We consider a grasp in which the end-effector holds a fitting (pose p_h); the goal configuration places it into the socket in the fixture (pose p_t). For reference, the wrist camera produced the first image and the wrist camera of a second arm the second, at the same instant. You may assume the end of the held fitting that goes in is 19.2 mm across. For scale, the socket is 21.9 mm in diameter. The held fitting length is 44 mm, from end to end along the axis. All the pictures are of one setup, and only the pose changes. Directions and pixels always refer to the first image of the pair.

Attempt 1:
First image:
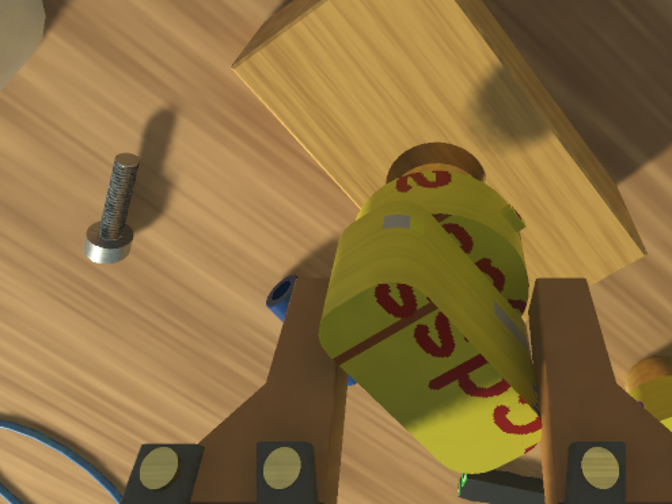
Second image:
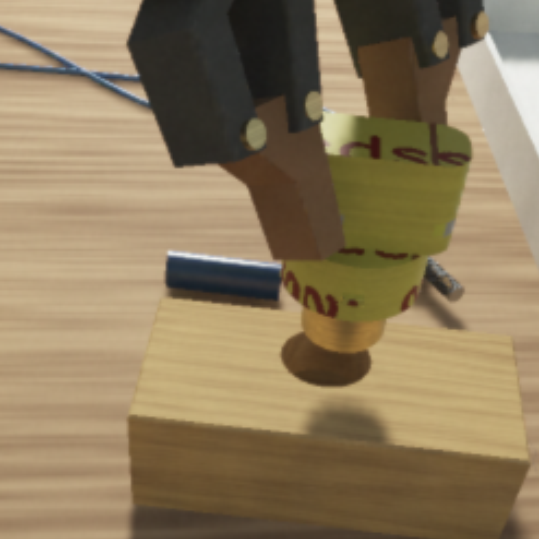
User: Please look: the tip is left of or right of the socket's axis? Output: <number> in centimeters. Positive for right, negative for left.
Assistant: +0.01
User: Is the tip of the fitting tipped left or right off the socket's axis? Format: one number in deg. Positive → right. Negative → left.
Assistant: +0.3
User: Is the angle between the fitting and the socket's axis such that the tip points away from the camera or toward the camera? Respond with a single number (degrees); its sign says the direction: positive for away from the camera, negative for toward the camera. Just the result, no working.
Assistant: 0.0
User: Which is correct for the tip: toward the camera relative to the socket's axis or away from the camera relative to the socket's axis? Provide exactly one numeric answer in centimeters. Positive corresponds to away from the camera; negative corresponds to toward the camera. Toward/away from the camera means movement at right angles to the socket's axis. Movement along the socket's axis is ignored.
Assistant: -0.29
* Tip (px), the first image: (436, 203)
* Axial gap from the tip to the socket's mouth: 1.05 cm

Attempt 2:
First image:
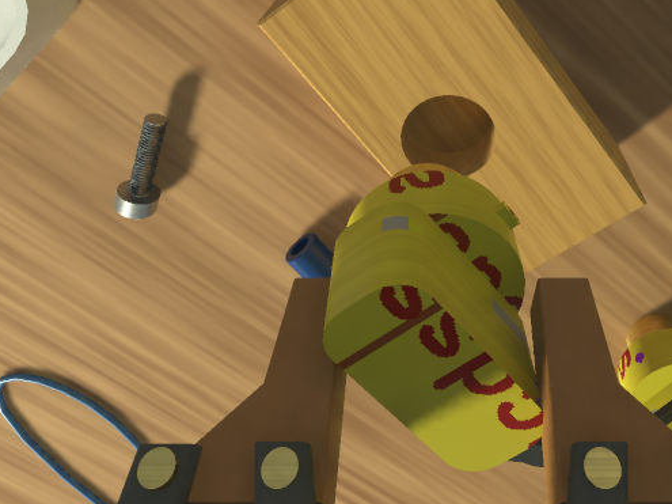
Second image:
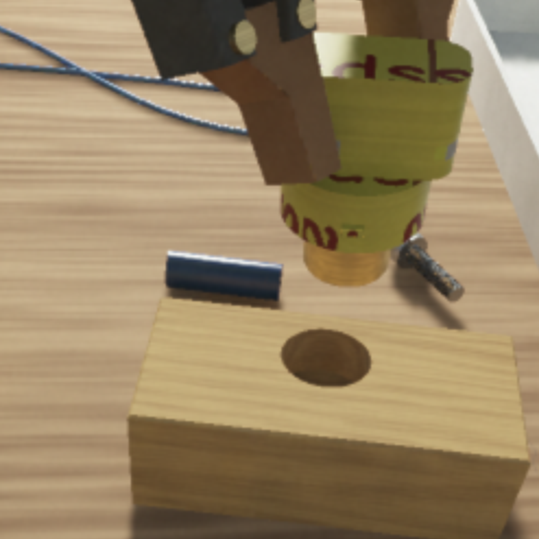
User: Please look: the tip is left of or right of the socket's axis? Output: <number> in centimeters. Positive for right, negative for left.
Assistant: -0.46
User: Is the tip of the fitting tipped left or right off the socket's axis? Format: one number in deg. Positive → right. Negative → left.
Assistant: -3.6
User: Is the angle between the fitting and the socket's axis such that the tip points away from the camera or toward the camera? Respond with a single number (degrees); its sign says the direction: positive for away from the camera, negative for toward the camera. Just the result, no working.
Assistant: -0.1
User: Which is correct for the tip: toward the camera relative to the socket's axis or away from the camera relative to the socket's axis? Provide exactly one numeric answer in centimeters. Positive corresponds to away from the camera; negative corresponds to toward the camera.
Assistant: +0.20
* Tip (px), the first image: (426, 203)
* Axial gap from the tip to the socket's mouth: 2.33 cm

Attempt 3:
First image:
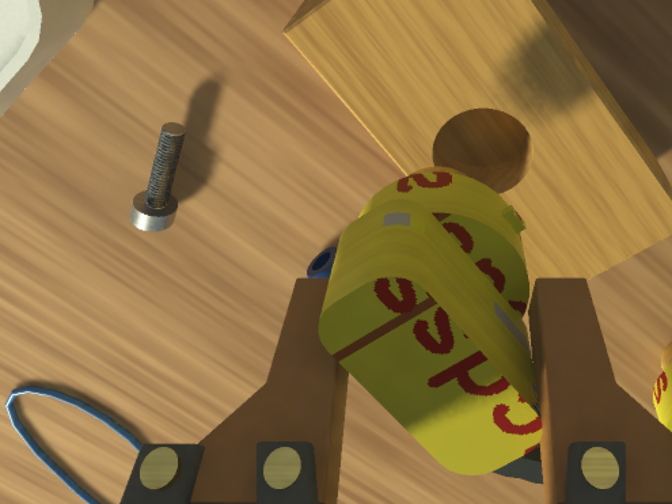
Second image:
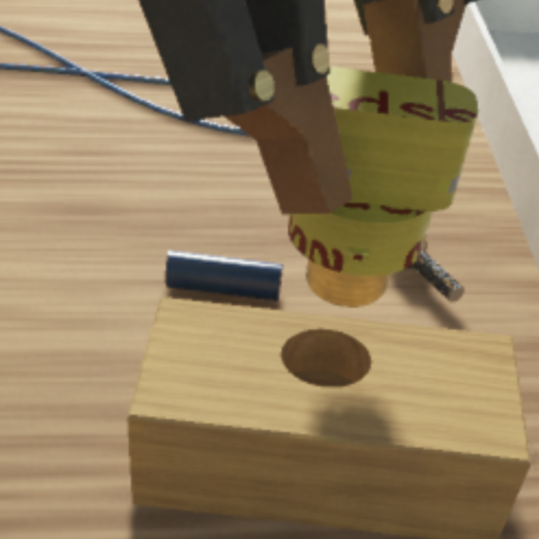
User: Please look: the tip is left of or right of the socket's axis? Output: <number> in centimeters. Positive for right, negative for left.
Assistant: -0.95
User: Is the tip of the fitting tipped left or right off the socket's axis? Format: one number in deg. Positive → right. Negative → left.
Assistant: -0.6
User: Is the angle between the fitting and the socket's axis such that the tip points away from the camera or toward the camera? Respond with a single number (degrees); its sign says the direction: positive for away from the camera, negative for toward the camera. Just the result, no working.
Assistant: +1.9
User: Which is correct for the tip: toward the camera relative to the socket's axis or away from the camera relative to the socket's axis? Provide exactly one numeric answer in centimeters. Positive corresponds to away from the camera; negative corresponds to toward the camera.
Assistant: +0.37
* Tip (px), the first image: (438, 207)
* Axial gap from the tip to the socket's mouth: 1.45 cm
